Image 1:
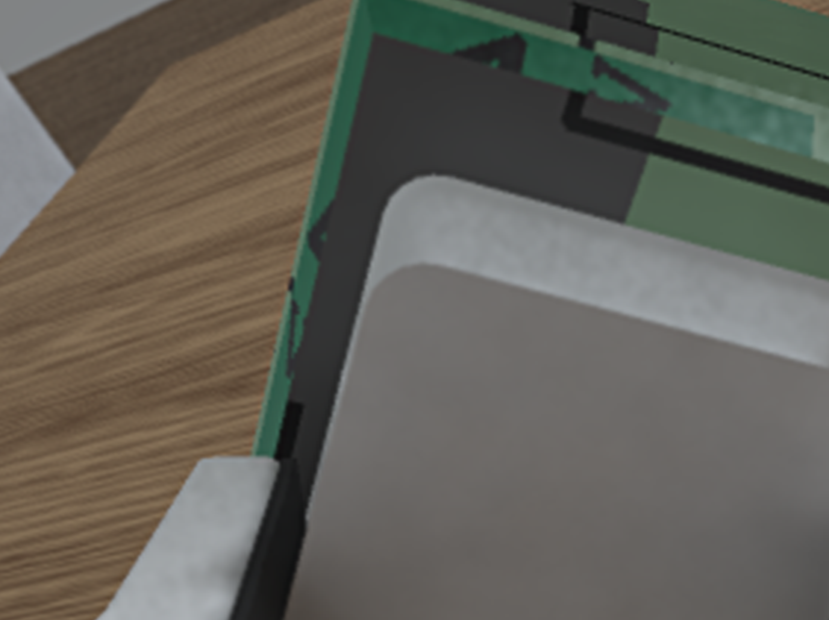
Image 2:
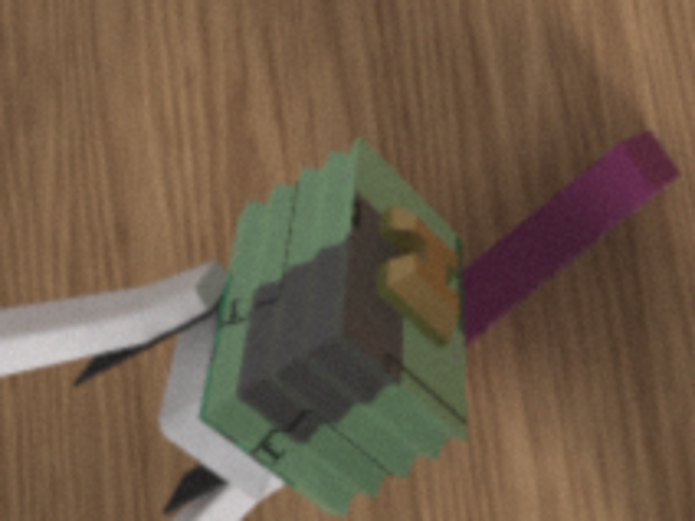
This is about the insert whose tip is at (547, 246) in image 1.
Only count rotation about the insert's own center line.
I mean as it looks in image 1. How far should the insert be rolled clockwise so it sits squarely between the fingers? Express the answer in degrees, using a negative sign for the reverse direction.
-19
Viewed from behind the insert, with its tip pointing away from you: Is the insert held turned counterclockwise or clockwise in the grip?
clockwise
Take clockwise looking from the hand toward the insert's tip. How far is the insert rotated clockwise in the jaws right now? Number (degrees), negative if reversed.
19
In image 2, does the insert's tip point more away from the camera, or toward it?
toward
